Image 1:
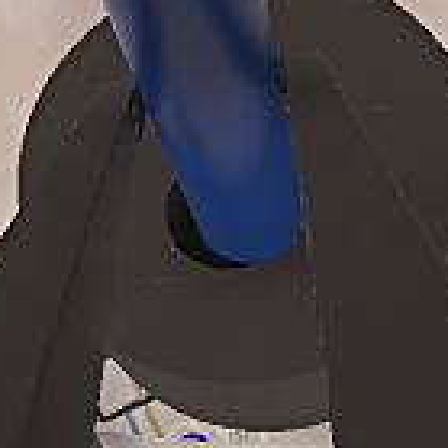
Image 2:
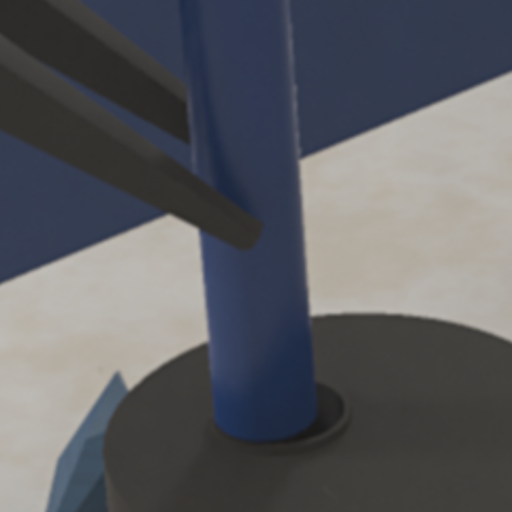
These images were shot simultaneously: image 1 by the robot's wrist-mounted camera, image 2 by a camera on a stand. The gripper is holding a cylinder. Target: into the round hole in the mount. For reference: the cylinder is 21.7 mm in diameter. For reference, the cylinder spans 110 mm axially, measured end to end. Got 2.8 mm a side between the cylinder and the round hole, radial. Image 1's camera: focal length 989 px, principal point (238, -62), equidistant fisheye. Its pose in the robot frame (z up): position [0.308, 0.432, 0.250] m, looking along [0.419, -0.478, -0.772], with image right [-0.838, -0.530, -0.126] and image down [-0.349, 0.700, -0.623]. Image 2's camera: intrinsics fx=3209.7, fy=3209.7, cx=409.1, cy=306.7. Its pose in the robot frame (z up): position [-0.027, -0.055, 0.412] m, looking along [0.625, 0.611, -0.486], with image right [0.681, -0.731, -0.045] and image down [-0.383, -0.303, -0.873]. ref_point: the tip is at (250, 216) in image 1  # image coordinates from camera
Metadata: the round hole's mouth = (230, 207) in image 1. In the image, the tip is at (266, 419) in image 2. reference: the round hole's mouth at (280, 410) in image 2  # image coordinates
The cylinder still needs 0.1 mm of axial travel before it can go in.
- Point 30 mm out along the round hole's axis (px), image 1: (208, 142)
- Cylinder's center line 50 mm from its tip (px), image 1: (214, 96)
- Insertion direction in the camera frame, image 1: [0.13, 0.62, 0.77]
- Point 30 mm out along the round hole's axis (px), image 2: (271, 287)
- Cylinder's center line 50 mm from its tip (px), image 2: (250, 210)
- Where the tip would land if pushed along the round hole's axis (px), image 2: (266, 420)
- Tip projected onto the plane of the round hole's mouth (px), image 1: (250, 216)

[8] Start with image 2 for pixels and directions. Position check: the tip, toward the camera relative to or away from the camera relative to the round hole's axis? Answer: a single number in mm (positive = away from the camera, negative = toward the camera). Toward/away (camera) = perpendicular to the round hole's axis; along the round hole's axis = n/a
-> -3.5
